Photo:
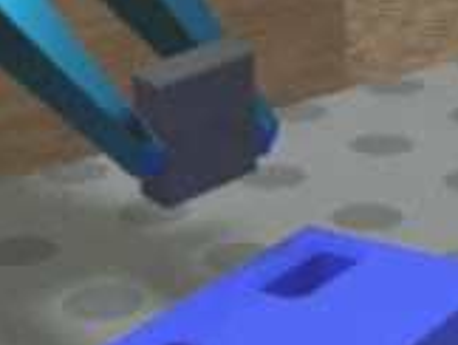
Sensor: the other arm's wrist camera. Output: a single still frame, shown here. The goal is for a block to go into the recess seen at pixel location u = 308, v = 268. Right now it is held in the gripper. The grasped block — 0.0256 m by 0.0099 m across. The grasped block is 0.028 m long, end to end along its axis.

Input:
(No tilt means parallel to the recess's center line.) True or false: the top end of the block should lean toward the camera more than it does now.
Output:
False
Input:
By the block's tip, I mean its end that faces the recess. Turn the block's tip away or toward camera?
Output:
toward
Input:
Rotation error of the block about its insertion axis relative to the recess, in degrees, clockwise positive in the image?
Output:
+15
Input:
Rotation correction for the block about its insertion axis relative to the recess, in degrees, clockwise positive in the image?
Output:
-15
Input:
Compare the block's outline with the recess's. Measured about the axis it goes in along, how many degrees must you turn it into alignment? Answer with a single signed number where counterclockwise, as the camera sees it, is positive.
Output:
+15 degrees
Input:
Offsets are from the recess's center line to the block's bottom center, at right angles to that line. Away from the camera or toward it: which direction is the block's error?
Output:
Away from the camera.
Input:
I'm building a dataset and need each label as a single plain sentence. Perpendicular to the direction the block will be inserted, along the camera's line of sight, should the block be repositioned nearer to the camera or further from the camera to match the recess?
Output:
It should be repositioned nearer to the camera.
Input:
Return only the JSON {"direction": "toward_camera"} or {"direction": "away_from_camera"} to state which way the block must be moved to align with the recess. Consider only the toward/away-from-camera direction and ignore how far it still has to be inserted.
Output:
{"direction": "toward_camera"}
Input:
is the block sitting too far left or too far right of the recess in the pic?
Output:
too far left
